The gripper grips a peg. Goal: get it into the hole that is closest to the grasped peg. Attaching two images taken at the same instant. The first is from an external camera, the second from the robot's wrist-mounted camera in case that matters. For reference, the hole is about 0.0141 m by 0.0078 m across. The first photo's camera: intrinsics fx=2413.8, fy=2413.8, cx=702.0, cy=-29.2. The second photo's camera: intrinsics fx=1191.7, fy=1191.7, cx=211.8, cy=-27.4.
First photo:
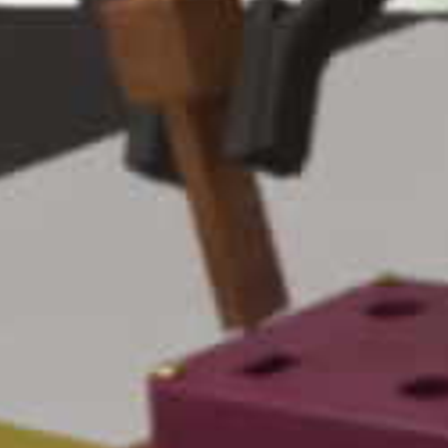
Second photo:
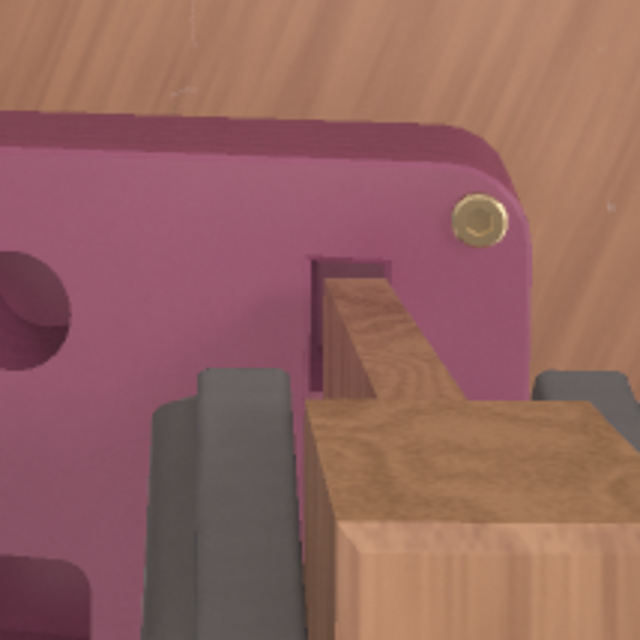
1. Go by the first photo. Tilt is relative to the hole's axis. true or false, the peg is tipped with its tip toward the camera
true

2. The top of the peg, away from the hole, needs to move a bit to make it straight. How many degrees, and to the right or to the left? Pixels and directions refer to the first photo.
10° to the right

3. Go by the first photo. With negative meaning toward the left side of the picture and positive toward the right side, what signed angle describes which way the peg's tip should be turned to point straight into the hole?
-10°

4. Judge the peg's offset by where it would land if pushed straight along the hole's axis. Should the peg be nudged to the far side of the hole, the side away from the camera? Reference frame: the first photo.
Yes

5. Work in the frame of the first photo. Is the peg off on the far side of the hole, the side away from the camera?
No

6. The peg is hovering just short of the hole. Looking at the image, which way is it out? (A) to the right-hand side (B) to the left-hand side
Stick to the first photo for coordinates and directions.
B
